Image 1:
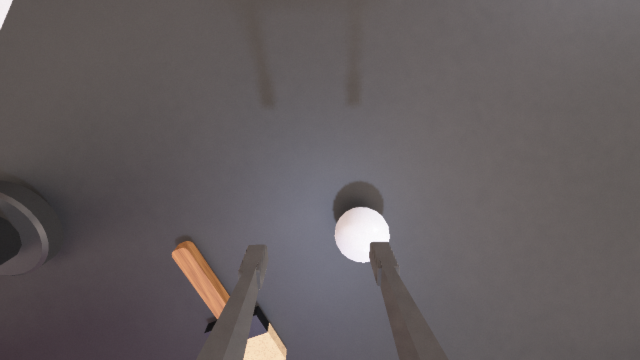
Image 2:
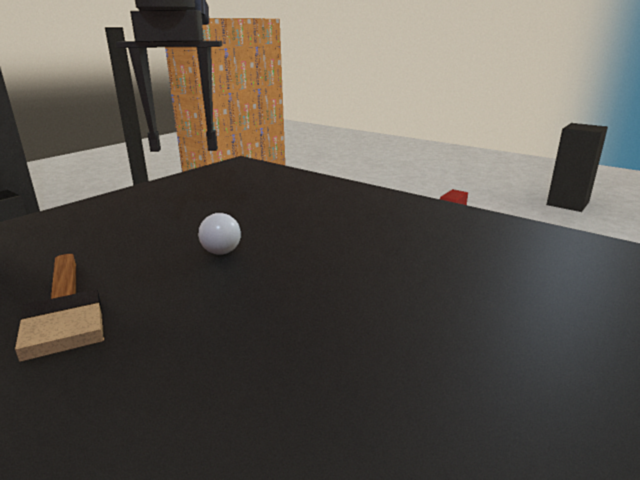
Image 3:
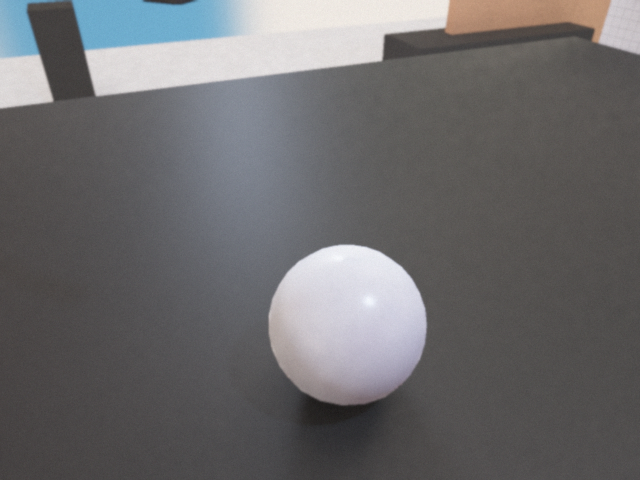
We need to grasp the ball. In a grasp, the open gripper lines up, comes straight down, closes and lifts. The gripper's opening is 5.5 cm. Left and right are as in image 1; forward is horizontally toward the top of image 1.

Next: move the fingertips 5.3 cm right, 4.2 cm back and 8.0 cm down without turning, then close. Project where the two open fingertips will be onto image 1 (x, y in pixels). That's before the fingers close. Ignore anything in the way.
[347, 238] and [411, 236]

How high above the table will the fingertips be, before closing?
3.1 cm

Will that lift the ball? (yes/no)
no

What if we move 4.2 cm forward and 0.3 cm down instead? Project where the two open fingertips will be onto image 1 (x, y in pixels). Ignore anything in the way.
[263, 179] and [373, 176]

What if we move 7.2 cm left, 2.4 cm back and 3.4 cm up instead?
[103, 342] and [223, 338]

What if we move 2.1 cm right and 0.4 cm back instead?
[307, 258] and [407, 255]

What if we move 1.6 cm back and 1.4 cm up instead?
[266, 294] and [371, 291]
